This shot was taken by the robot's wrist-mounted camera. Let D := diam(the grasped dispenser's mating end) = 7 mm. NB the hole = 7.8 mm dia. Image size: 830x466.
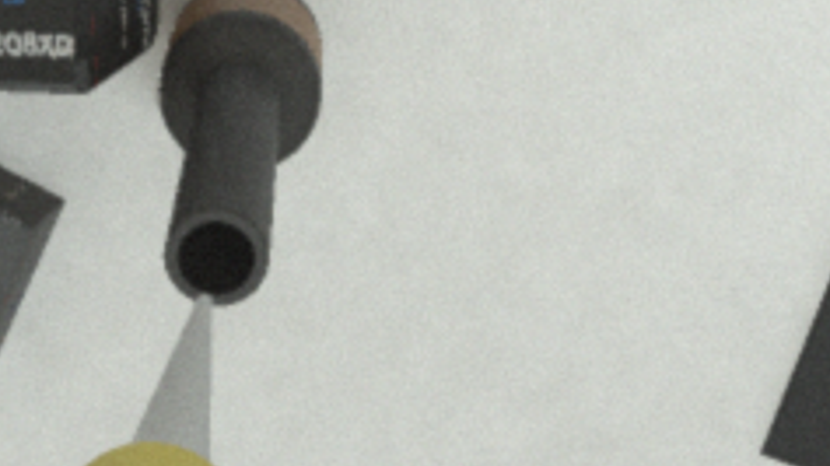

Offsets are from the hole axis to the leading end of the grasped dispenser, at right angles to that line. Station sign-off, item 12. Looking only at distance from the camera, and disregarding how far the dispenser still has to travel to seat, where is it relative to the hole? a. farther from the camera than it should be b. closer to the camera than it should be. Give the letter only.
b
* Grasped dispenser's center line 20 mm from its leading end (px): (189, 369)
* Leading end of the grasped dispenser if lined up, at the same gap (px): (201, 362)
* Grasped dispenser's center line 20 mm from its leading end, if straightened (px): (190, 395)
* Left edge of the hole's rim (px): (177, 252)
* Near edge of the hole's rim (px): (221, 221)
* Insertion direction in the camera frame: [0.07, -0.26, 0.96]
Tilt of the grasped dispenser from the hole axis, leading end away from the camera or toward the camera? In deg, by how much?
6° away
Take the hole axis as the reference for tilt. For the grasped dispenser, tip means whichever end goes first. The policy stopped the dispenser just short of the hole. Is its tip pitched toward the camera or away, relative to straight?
Its tip is pitched away from the camera.
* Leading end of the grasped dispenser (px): (204, 302)
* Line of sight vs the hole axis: 20°
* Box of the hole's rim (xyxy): [177, 221, 255, 295]
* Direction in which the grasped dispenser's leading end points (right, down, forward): [0.07, -0.16, 0.99]
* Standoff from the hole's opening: 27 mm
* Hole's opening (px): (216, 258)
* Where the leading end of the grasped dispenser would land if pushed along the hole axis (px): (219, 205)
